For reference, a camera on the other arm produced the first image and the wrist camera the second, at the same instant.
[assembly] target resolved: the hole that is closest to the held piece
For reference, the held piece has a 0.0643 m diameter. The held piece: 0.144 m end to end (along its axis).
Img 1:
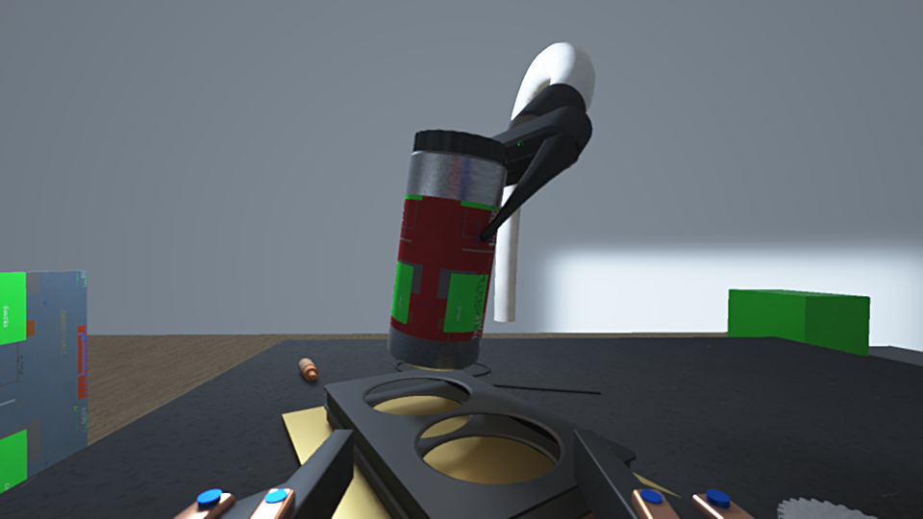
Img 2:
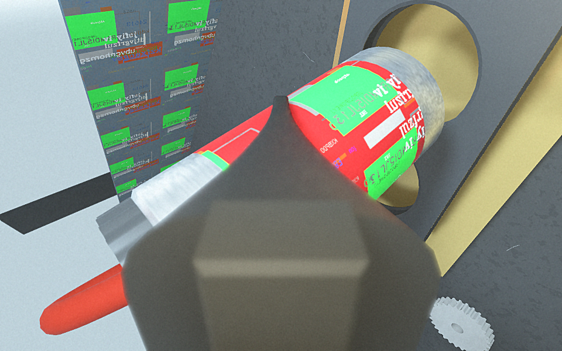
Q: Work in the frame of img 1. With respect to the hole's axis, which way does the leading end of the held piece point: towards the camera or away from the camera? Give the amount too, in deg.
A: 7° away
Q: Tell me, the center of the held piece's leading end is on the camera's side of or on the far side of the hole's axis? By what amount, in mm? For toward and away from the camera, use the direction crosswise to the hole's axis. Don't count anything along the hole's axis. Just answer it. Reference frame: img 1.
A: 3.4 mm to the camera's side
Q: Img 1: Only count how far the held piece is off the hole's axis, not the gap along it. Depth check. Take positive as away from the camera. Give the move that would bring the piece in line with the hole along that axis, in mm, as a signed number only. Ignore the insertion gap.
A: +3.4
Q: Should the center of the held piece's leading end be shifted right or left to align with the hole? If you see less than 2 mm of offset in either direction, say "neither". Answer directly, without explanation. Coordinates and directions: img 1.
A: Left
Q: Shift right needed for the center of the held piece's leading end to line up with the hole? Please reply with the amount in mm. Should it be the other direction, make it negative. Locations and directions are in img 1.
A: -9.9
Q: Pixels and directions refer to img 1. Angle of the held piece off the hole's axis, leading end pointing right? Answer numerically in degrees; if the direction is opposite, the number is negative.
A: -7
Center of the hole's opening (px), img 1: (418, 392)
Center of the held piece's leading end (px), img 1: (433, 352)
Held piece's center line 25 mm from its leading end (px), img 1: (437, 318)
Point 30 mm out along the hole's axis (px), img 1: (419, 350)
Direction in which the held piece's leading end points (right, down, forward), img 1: [-0.14, 0.98, 0.13]
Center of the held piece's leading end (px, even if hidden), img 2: (387, 104)
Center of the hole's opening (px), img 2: (409, 74)
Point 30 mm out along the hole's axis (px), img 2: (379, 87)
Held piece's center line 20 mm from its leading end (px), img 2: (365, 121)
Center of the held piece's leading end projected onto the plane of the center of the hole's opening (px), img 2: (415, 90)
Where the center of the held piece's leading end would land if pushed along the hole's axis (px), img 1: (432, 394)
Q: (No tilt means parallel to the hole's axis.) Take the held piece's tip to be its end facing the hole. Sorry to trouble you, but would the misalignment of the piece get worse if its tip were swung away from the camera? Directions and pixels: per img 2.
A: No
